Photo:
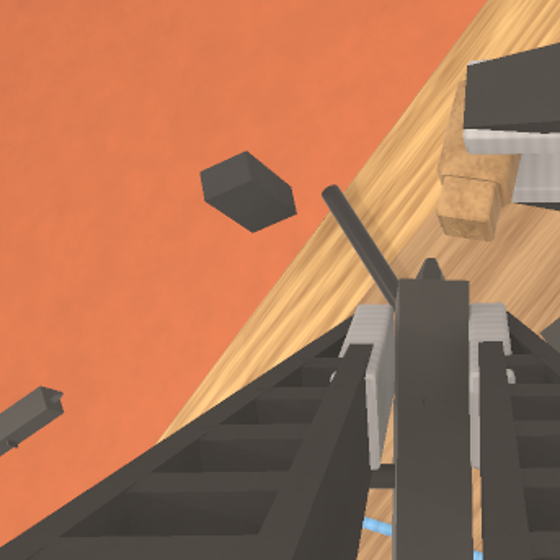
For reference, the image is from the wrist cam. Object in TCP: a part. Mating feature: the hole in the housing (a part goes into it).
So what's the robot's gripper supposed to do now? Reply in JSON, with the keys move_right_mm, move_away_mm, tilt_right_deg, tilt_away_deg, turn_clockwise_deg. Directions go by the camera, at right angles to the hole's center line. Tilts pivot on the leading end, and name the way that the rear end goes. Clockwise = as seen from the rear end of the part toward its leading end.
{"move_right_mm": 4.2, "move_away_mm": -5.0, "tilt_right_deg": -13, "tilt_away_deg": 2, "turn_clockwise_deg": -15}
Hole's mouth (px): [464, 228]
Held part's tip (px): [430, 259]
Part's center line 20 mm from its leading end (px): [430, 380]
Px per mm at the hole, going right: 6.3
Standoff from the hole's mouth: 5 mm
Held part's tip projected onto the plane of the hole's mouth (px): [436, 233]
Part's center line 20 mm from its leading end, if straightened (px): [402, 378]
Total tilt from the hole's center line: 13°
